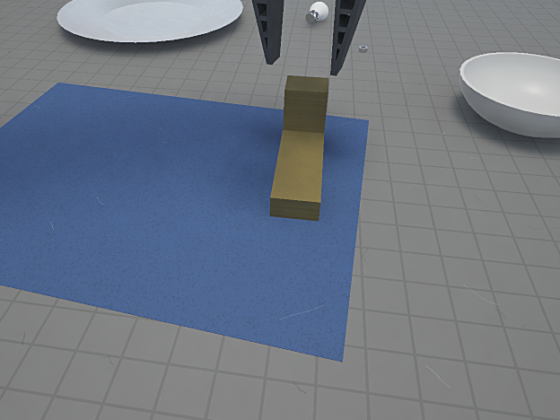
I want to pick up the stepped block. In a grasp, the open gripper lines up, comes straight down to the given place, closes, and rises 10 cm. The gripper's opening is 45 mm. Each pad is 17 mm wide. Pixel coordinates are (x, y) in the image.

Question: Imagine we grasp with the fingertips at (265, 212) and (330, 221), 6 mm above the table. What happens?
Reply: It's held firmly, and lifts cleanly.
